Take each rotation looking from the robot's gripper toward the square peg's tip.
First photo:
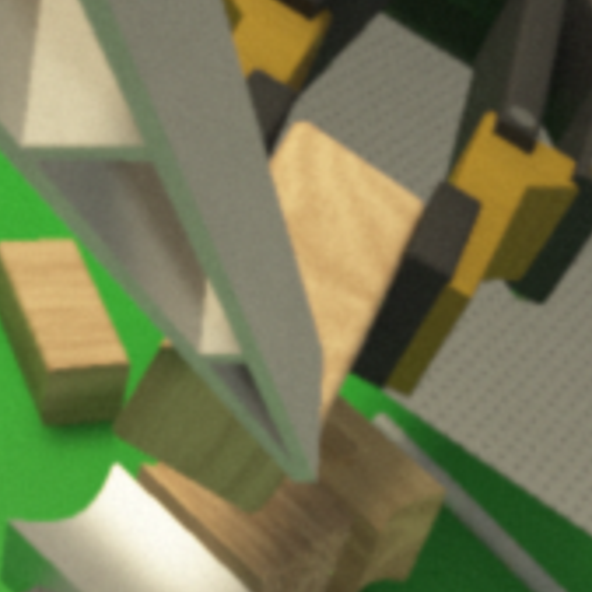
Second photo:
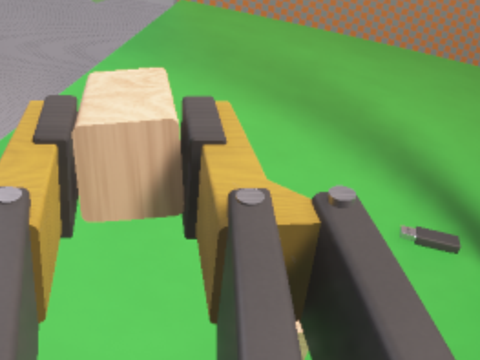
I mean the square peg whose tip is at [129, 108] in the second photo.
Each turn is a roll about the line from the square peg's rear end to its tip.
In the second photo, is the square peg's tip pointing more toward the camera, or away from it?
Away
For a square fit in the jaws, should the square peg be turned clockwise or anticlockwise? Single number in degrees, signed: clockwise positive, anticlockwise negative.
5
